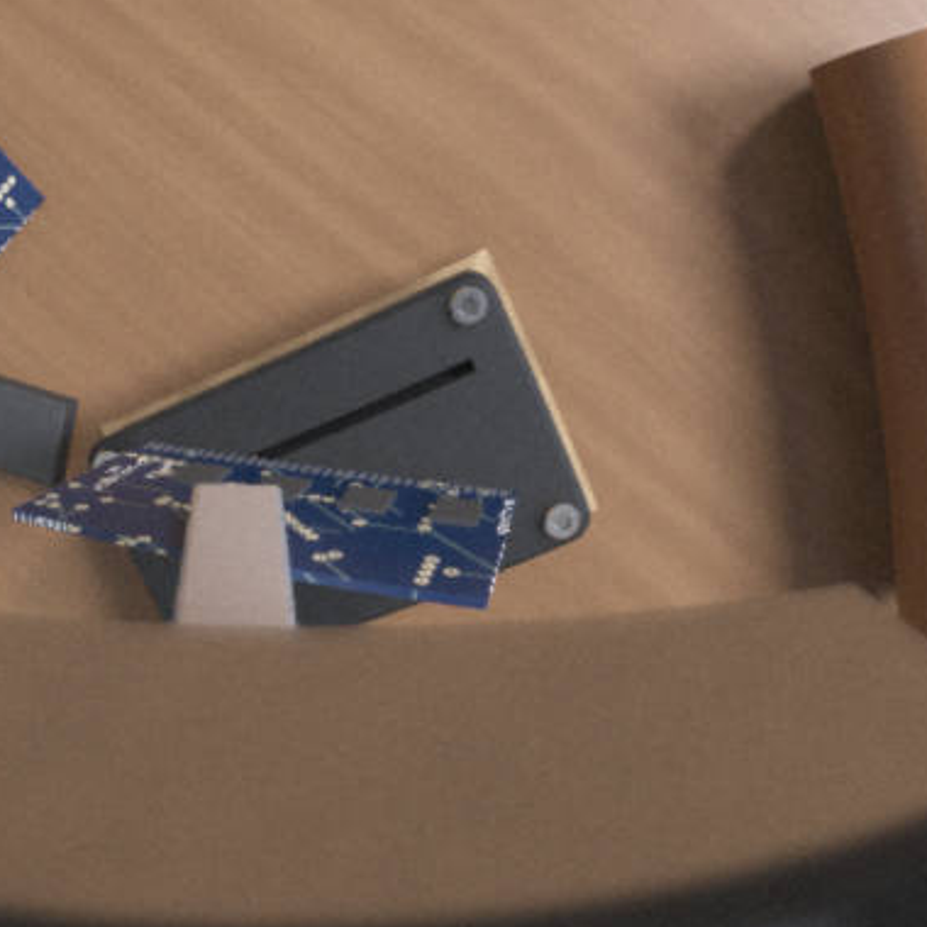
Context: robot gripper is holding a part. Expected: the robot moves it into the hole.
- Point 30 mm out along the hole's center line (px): (260, 486)
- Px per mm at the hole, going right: 5.4
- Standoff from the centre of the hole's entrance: 6.9 mm
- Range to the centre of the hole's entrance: 15.7 cm
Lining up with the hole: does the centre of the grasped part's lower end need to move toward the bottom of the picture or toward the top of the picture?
Up
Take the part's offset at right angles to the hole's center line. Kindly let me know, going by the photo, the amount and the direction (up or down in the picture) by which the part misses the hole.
Down, 3.3 mm
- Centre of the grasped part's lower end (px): (320, 471)
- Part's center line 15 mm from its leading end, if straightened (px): (305, 495)
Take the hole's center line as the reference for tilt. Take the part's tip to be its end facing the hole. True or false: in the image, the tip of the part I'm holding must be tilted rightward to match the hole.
False
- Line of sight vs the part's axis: 24°
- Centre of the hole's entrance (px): (298, 441)
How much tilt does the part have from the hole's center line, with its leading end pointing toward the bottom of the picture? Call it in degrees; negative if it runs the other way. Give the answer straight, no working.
-2
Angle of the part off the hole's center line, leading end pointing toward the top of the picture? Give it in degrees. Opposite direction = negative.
2
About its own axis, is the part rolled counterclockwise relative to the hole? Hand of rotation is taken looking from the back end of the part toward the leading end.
No
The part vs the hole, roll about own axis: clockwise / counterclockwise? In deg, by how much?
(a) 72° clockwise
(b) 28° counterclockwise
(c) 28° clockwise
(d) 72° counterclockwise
c
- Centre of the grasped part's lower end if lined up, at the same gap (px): (290, 450)
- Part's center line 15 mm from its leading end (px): (292, 498)
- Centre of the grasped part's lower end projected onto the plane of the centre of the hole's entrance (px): (326, 461)
